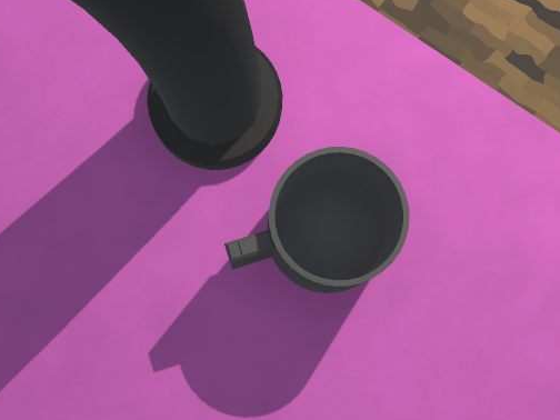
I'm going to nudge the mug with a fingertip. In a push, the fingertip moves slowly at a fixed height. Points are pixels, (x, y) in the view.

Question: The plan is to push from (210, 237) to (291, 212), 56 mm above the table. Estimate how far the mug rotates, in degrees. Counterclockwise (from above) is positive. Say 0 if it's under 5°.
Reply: -6
